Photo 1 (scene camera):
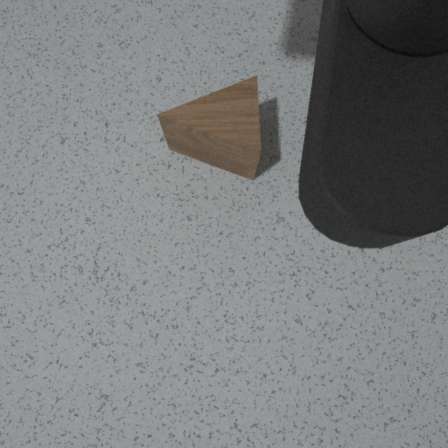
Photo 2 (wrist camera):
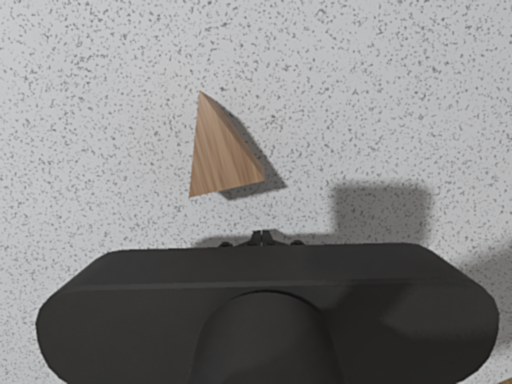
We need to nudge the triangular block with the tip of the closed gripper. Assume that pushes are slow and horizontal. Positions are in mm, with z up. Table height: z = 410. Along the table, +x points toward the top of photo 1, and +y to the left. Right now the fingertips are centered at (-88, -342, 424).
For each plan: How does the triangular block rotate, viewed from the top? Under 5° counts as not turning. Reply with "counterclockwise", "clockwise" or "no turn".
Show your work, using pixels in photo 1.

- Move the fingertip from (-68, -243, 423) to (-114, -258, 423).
Center of mass: (224, 132)
Path: (158, 89) to (182, 164)
Looking along the push, its line passes 27 mm right of the center of mass.
Pushing on the right turns it counterclockwise.
Answer: counterclockwise
